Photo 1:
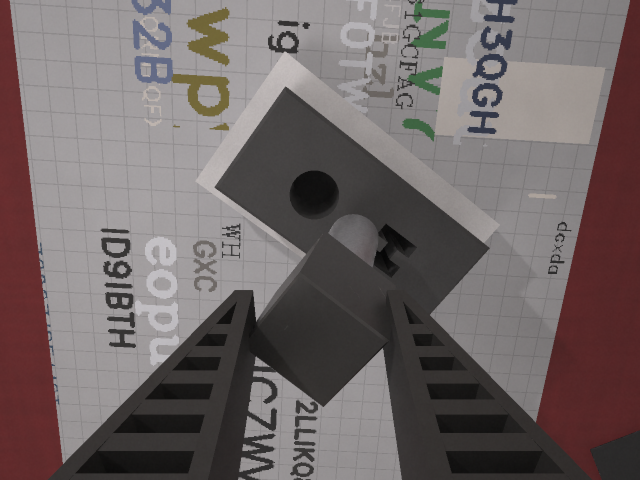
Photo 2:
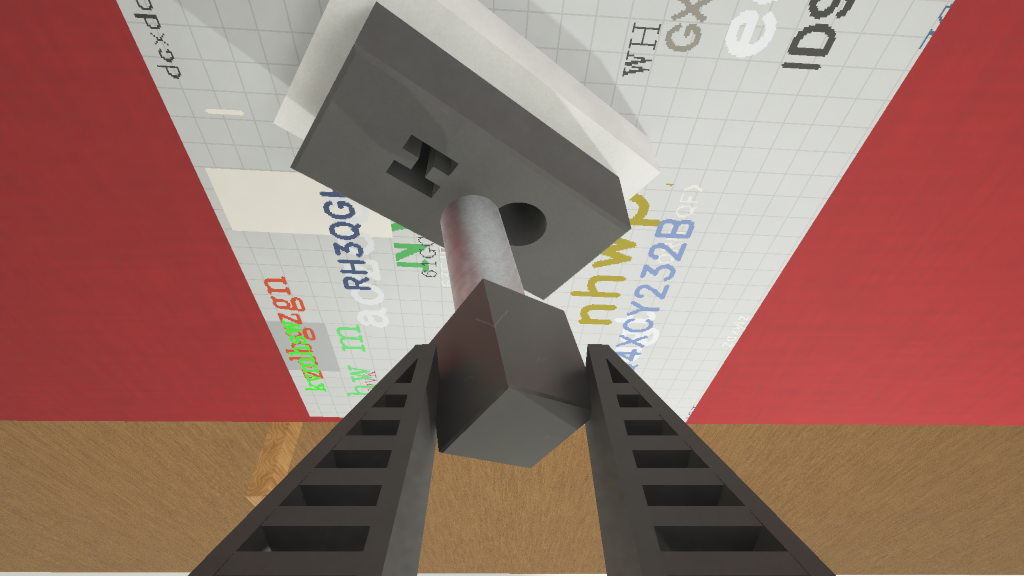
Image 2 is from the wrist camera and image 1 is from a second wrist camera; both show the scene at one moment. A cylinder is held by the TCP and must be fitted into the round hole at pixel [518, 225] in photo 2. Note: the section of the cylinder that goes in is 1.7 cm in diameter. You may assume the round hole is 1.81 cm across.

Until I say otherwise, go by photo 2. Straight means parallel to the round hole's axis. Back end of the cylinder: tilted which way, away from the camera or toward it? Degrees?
Toward the camera, 4.0°
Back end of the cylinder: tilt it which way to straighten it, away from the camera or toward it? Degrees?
Away from the camera, 4.0°
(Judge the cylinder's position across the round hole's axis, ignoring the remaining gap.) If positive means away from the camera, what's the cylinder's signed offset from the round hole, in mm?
-11.6 mm
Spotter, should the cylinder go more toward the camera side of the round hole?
No
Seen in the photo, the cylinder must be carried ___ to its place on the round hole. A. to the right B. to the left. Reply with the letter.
A
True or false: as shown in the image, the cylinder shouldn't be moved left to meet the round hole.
True
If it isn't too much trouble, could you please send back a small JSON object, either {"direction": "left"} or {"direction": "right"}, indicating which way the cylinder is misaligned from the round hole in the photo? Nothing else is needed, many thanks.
{"direction": "left"}
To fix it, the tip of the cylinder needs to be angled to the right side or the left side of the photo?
It needs to be angled to the right side.
